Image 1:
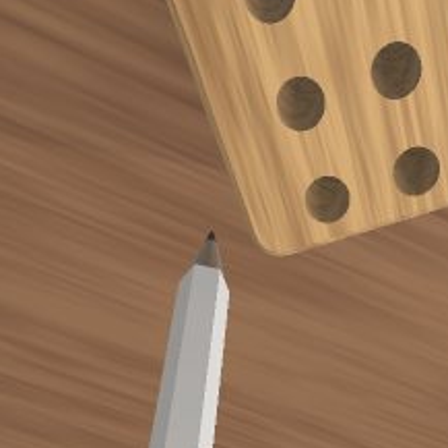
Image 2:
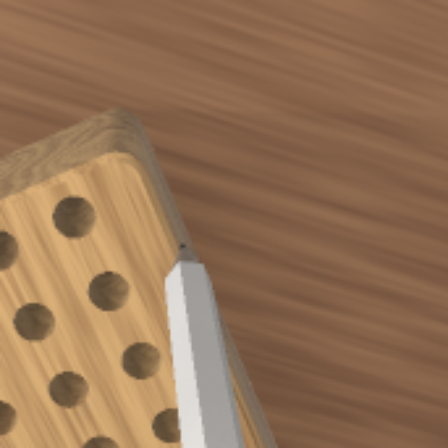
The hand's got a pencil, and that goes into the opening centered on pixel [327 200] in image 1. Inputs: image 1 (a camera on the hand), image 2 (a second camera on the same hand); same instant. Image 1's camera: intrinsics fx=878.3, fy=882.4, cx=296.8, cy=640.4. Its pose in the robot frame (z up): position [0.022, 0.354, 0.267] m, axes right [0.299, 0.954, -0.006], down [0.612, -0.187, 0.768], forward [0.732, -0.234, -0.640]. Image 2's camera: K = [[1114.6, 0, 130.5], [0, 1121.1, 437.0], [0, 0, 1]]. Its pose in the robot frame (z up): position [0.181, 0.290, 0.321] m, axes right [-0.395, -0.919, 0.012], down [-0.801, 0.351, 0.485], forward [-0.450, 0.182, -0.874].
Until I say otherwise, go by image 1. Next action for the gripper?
Move the pencil 24.7 mm right. Then slide it straight in.
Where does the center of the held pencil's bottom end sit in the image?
[212, 233]
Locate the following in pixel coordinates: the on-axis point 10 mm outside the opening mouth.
[328, 220]
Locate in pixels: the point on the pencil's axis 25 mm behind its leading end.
[203, 295]
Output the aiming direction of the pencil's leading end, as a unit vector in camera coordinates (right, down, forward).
[0.01, -0.77, 0.64]
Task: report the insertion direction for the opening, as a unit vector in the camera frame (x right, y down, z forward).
[0.01, -0.77, 0.64]
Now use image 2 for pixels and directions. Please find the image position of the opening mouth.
[74, 217]
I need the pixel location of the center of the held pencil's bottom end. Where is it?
[182, 246]
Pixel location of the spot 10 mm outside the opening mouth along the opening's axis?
[73, 231]
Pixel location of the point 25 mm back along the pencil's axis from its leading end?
[189, 287]
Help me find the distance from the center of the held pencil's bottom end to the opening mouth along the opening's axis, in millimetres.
21.1
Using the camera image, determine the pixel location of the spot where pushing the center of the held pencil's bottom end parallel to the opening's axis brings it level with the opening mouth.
[178, 216]
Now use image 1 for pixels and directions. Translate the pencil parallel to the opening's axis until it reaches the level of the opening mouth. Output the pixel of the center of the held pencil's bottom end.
[218, 189]
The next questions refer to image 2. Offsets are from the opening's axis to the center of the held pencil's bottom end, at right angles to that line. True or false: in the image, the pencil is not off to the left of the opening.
True
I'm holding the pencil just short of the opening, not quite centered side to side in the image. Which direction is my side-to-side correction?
Leftward.
